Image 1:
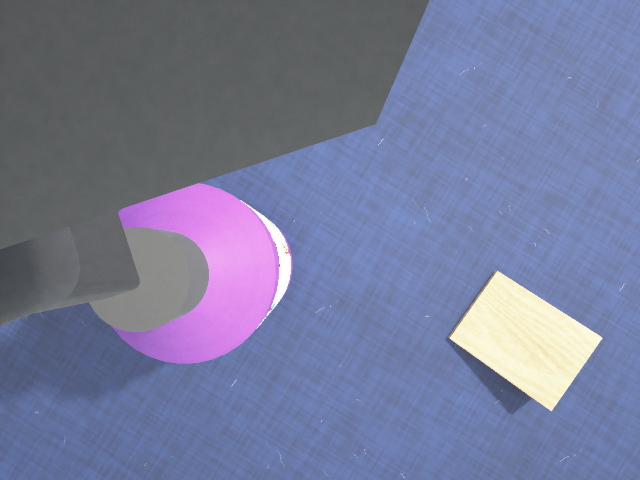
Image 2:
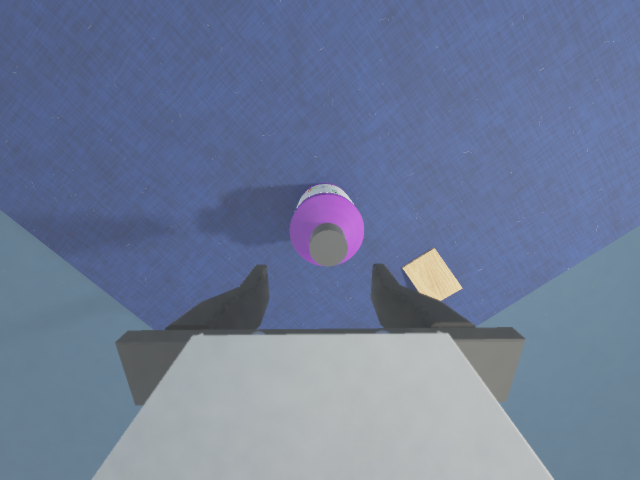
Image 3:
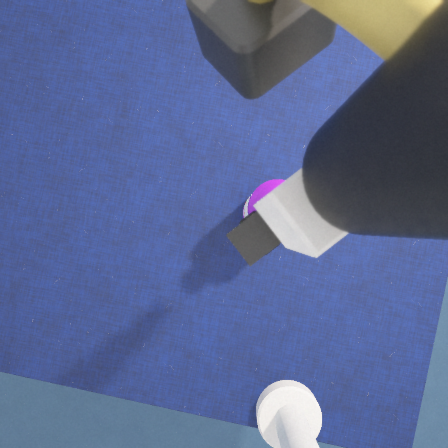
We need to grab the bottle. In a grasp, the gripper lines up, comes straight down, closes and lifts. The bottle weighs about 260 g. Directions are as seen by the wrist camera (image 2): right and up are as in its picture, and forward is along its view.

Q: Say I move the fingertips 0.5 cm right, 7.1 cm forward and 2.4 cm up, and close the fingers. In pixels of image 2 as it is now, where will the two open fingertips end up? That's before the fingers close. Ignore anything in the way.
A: [294, 236] and [359, 235]

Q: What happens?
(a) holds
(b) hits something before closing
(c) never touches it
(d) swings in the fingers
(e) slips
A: a

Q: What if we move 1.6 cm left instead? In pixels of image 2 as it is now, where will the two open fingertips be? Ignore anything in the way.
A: [235, 282] and [338, 282]

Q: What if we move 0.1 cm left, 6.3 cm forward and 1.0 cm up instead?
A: [284, 255] and [352, 255]
